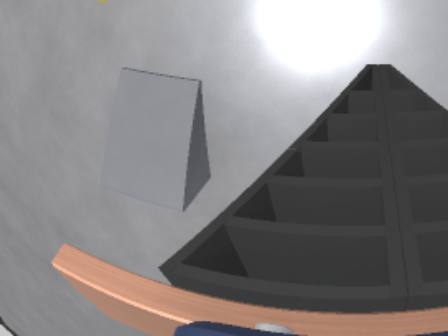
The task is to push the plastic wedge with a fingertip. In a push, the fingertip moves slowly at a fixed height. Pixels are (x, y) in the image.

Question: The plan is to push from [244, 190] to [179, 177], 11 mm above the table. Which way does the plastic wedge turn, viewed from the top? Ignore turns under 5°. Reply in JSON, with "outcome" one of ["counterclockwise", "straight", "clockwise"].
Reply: {"outcome": "clockwise"}
